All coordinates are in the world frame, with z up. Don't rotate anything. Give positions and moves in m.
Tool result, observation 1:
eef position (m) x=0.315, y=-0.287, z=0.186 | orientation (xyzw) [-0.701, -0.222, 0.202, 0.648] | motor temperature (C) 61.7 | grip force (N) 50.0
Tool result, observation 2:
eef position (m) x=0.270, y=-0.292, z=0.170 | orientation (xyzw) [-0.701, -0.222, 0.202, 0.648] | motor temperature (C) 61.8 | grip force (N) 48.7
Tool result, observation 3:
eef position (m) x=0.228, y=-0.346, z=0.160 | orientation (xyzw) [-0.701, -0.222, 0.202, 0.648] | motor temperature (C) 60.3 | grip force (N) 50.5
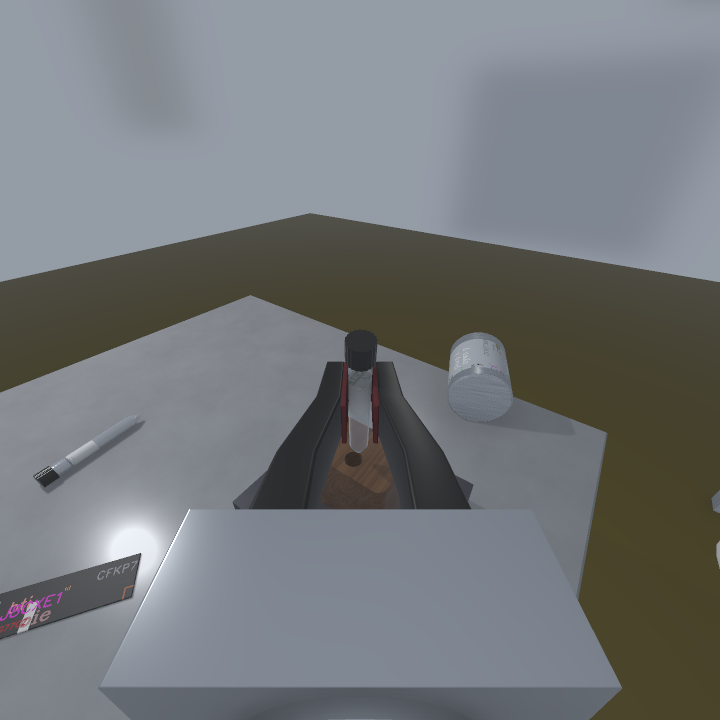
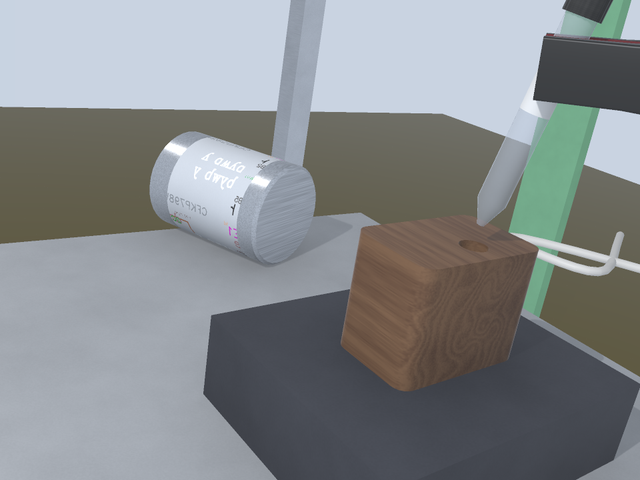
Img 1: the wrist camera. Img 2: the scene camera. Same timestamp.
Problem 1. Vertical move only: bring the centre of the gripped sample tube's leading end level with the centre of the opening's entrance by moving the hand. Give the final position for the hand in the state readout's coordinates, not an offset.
x=0.228, y=-0.346, z=0.152
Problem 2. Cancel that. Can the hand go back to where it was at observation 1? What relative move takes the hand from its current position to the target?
x=0.087, y=0.059, z=0.026
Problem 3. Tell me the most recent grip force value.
50.5 N
